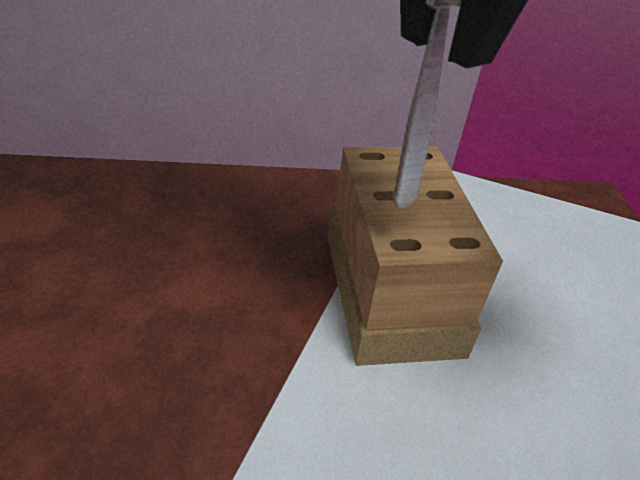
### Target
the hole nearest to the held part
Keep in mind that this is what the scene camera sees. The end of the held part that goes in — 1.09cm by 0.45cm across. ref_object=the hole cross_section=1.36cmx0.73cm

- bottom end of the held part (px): (403, 205)
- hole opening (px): (405, 245)
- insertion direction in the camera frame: [-0.07, 0.75, 0.66]
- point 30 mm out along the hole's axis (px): (420, 186)
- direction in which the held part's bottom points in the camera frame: [-0.06, 0.79, 0.61]
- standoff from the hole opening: 20.0 mm
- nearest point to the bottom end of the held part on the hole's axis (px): (415, 207)
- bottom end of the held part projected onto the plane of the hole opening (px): (394, 242)
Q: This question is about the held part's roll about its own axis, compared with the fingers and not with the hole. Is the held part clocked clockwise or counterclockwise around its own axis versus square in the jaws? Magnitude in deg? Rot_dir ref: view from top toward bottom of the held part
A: 7° clockwise
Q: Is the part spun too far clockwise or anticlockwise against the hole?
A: anticlockwise
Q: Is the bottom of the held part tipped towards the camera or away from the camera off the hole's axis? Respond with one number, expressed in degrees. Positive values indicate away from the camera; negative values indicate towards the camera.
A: -3
